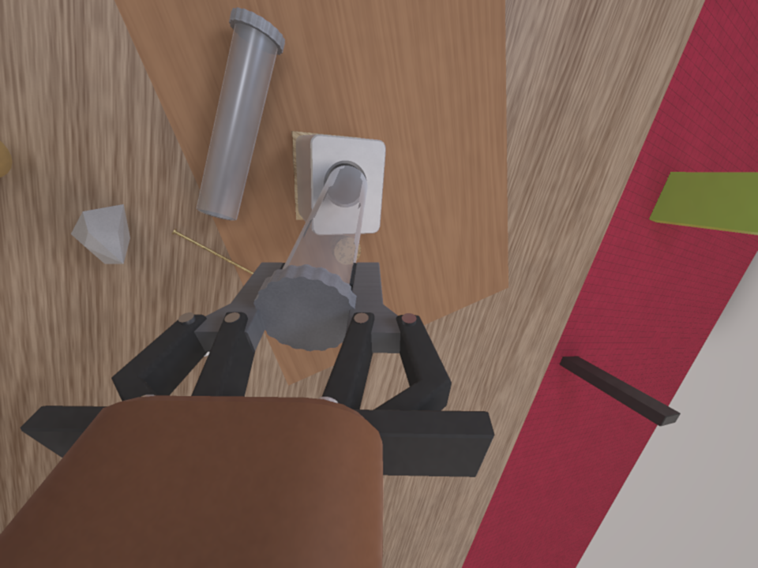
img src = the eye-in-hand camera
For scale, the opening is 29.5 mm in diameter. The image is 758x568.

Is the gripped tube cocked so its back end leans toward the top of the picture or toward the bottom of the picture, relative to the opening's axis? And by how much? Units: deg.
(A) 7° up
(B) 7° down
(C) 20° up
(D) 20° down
D
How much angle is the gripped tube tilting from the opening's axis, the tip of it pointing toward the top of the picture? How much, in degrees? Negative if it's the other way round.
+20
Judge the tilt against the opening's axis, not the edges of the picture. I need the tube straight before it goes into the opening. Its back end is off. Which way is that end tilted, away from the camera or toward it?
Toward the camera.
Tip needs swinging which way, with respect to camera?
Toward the camera.
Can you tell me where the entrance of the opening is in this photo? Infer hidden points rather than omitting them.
(345, 184)
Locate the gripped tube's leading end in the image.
(347, 186)
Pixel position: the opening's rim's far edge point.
(363, 192)
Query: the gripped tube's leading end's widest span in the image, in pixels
37 px
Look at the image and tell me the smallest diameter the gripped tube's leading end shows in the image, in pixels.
35 px
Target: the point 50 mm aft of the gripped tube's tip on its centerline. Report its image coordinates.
(338, 215)
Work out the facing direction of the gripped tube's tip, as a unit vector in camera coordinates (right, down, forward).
[0.02, -0.61, 0.80]
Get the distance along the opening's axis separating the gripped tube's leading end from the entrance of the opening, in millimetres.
7.5 mm
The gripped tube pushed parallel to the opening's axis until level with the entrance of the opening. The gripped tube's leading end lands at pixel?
(344, 184)
